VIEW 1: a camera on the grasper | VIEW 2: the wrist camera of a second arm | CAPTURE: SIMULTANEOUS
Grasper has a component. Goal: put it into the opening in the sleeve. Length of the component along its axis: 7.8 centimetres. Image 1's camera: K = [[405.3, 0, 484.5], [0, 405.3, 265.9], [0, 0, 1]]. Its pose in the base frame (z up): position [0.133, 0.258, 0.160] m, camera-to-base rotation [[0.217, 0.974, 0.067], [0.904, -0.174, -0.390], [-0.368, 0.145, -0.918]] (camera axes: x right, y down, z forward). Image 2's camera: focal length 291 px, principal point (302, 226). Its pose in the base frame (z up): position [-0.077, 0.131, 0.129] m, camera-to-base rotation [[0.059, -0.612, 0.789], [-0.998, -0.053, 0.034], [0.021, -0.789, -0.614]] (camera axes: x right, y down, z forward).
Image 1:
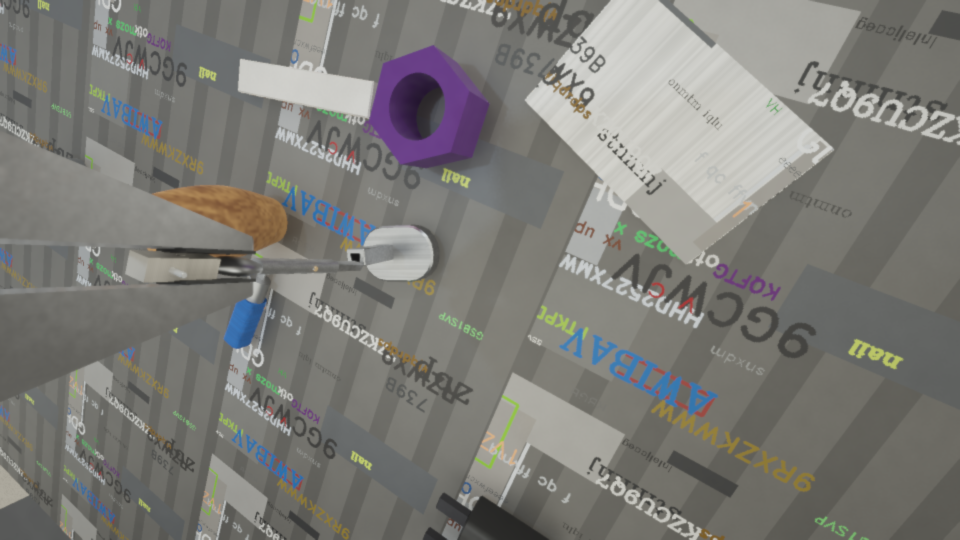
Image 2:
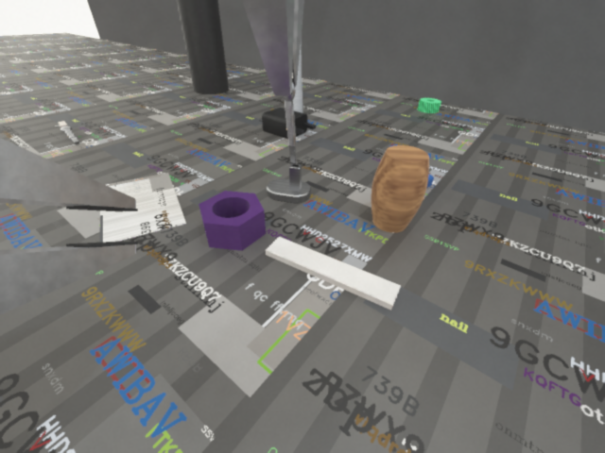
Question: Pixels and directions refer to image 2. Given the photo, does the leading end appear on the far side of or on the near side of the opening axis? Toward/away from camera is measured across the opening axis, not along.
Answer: far side
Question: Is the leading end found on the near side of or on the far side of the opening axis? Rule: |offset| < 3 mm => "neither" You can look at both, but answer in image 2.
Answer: far side
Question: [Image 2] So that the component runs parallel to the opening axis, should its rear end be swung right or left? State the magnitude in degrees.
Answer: right, 5 degrees
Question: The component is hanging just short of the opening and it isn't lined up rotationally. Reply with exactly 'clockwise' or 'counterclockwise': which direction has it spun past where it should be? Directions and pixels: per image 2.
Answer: clockwise
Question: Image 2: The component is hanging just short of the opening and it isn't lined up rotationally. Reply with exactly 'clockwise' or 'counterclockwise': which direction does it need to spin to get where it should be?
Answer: counterclockwise
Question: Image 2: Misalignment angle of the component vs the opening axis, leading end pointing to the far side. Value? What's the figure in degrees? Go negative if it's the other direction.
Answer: 7
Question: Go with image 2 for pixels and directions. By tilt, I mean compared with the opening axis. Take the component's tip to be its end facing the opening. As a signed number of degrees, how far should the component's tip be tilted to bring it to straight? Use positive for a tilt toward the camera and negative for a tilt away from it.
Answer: +7°
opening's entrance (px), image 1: (355, 257)
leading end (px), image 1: (358, 266)
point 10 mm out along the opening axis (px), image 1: (338, 260)
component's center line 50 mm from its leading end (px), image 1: (248, 266)
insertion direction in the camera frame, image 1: [0.37, -0.14, 0.92]
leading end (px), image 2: (294, 162)
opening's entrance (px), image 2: (295, 165)
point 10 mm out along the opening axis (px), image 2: (295, 153)
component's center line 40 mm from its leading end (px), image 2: (289, 111)
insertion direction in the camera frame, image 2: [-0.02, 0.79, 0.61]
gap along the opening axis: 0.14 cm
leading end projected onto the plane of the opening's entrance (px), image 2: (294, 163)
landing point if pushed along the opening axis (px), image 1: (360, 265)
